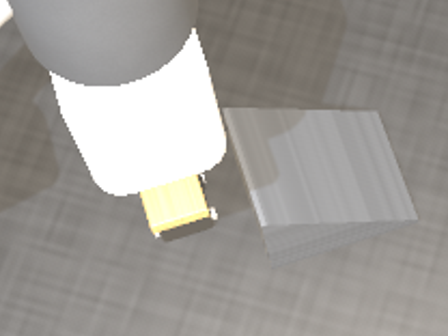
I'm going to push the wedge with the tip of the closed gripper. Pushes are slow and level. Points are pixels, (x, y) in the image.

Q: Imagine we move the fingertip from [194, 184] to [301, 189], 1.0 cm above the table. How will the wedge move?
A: It slides along with almost no turn.
